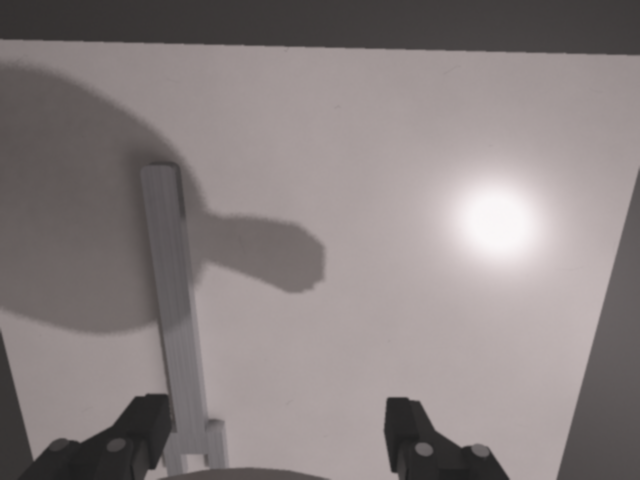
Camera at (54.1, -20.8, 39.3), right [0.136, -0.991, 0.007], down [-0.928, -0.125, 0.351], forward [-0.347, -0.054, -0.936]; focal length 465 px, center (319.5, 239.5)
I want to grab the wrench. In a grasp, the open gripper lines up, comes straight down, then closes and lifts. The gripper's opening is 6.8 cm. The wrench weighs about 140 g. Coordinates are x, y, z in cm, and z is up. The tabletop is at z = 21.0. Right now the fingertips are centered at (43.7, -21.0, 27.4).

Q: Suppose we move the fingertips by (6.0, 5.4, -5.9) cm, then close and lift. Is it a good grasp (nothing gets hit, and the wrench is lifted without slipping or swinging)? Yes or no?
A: Yes

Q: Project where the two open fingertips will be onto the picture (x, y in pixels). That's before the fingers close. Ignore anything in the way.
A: (79, 163) and (256, 167)

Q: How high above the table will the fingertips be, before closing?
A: 0.4 cm

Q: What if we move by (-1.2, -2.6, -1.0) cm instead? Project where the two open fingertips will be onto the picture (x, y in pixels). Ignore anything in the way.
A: (253, 426) and (447, 429)

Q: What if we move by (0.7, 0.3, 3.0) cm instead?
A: (124, 469) and (393, 472)
